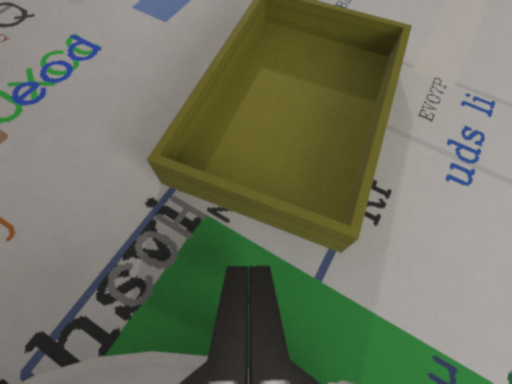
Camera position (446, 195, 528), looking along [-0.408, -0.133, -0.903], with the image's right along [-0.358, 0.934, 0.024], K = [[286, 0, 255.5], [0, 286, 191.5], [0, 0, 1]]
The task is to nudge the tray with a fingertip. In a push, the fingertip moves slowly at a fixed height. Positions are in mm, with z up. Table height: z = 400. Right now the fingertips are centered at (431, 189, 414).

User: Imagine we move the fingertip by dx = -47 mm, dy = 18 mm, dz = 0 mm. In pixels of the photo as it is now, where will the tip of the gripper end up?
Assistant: (325, 194)

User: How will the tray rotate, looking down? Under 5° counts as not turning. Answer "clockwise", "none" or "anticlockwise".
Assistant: anticlockwise

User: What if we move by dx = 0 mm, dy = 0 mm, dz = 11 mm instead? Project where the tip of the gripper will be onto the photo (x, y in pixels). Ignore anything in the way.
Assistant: (248, 279)
